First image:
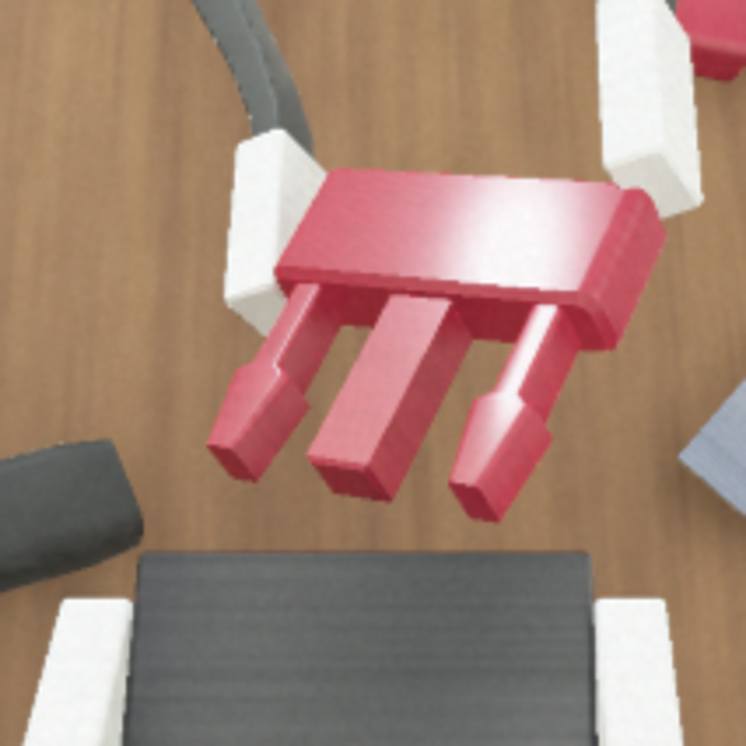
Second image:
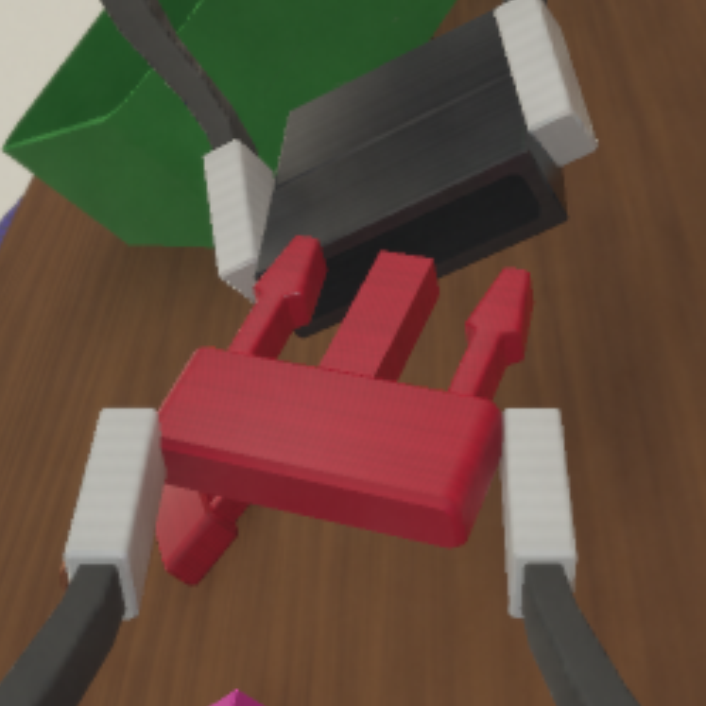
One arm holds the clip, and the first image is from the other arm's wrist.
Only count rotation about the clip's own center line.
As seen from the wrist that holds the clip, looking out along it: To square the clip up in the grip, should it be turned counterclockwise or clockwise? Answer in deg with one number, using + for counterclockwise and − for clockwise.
-9

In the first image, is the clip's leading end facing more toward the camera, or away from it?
toward

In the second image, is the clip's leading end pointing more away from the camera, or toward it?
away
